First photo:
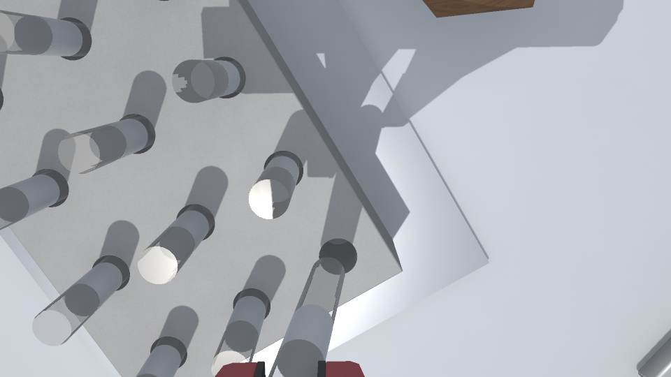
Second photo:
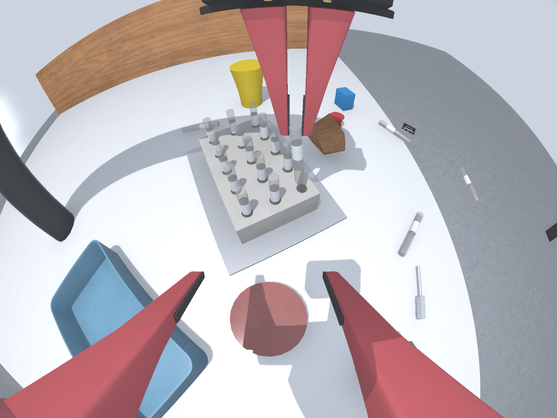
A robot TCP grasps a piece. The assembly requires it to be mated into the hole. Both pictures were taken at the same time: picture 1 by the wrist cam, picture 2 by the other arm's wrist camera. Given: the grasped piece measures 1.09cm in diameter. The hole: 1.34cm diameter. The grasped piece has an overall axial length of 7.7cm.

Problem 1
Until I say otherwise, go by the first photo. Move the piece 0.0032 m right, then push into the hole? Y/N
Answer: No. Swing the piece's rear end 6 degrees right, pivoting on its leading end. Then make that move, and guide it straight in.

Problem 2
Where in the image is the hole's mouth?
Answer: [338, 256]

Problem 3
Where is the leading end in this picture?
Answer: [328, 272]

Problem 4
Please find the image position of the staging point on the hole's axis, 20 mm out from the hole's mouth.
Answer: [338, 277]

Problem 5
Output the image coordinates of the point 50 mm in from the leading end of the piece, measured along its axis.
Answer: [305, 344]

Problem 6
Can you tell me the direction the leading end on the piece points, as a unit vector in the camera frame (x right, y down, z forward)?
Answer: [0.10, -0.20, 0.97]

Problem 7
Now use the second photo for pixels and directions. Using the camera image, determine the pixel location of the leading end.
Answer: [299, 180]

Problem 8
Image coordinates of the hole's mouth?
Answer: [301, 188]

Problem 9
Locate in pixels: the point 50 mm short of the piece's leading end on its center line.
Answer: [297, 148]

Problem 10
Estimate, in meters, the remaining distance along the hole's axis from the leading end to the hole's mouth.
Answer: 0.0146 m

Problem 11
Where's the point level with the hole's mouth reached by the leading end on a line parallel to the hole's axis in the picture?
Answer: [299, 188]

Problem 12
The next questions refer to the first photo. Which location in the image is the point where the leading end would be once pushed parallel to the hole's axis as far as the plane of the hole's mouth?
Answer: [329, 257]
